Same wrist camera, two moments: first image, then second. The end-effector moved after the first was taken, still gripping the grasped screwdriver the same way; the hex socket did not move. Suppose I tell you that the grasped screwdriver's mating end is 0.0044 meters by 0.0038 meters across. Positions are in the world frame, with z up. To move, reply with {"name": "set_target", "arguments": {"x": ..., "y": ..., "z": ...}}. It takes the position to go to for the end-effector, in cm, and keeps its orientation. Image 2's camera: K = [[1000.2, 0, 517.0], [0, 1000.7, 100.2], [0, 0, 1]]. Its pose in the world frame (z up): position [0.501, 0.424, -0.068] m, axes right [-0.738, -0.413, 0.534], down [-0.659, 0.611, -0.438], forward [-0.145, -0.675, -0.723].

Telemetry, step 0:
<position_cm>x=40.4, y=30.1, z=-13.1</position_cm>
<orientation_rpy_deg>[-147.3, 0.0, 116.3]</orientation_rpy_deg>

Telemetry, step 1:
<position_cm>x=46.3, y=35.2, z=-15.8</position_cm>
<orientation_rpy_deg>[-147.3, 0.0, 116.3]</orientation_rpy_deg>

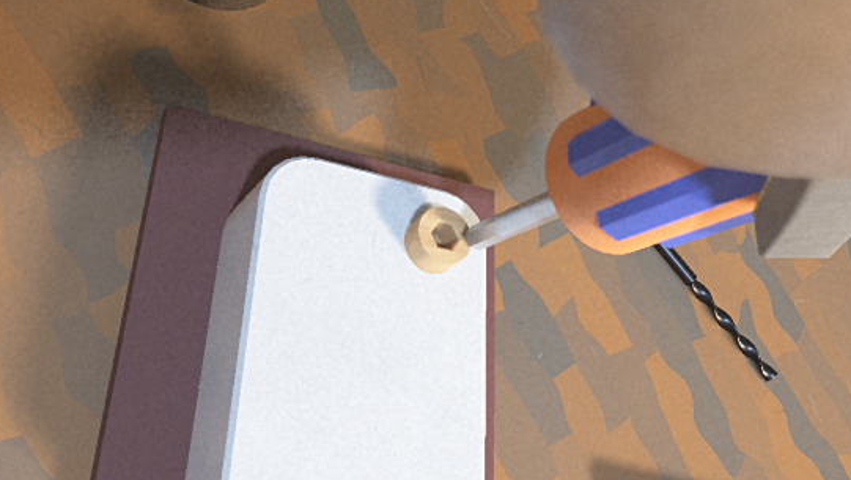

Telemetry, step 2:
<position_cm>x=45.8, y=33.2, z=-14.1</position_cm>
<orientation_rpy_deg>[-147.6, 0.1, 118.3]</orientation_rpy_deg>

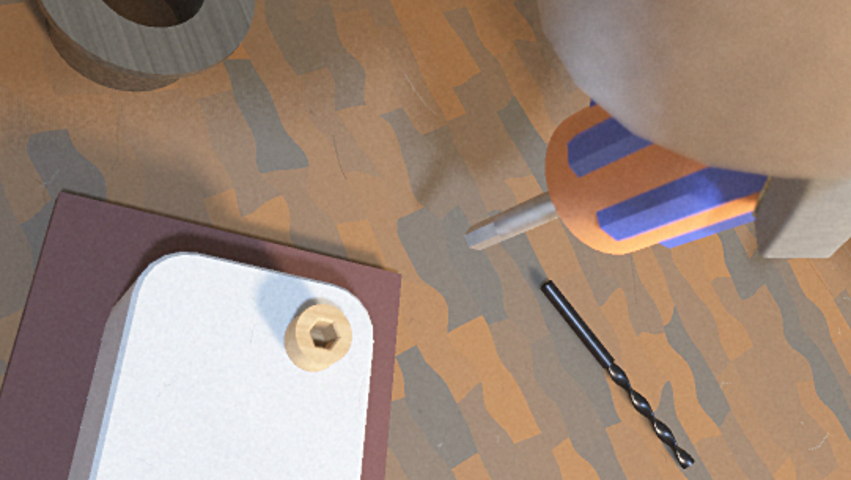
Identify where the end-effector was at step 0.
x=40.4, y=30.1, z=-13.1
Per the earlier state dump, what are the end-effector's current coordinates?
x=45.8, y=33.2, z=-14.1
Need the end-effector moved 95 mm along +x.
{"name": "set_target", "arguments": {"x": 55.3, "y": 33.2, "z": -14.1}}
